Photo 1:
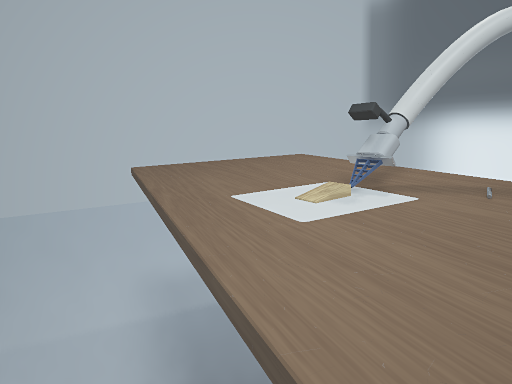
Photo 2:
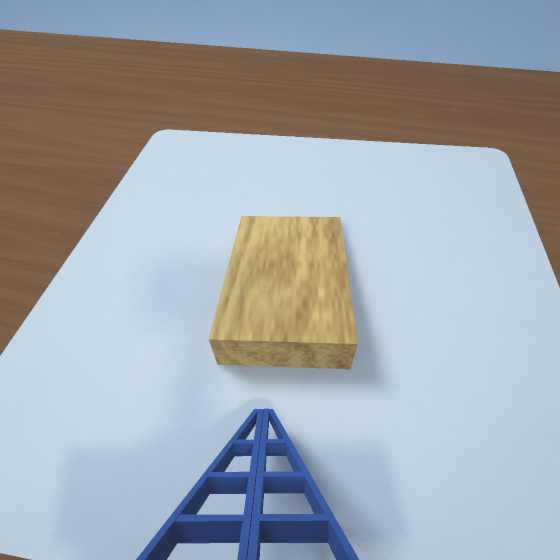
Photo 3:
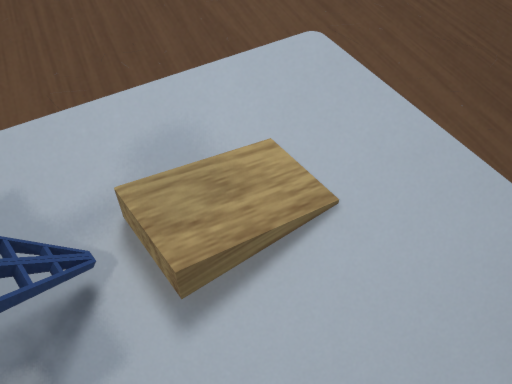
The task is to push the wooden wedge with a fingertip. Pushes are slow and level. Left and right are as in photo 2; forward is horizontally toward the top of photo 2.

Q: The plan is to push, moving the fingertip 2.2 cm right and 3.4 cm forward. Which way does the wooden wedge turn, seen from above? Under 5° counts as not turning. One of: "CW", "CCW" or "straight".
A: CCW

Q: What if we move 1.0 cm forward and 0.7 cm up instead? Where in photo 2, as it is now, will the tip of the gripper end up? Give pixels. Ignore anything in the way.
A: [263, 379]

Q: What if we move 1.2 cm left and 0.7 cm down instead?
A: [234, 420]

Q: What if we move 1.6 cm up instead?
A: [260, 396]
